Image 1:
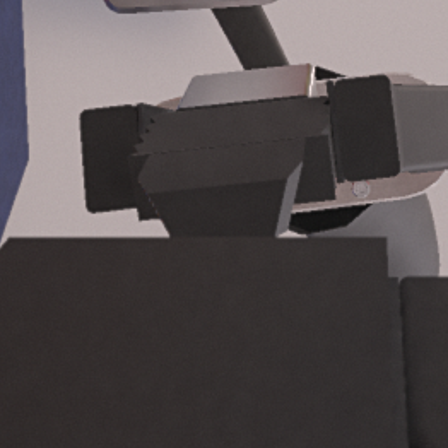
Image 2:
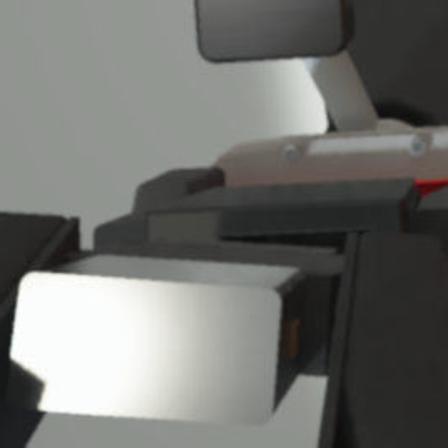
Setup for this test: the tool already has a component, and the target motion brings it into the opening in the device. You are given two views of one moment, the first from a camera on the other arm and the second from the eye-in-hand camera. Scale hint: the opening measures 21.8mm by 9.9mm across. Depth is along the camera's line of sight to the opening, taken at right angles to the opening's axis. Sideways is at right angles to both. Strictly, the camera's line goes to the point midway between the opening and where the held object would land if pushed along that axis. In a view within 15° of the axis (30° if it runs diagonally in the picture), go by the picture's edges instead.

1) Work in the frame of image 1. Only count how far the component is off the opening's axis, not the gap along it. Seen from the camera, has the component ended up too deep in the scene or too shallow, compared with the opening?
Too shallow

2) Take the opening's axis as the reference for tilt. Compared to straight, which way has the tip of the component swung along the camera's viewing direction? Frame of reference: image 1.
Away from the camera

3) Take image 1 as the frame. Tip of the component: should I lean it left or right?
Left.

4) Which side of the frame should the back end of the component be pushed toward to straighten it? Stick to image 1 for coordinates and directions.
Right

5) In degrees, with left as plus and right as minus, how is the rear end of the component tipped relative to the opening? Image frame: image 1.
+2°

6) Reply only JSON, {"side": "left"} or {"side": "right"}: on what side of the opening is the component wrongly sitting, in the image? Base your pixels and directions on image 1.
{"side": "right"}

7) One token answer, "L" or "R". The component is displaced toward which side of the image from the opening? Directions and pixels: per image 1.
R
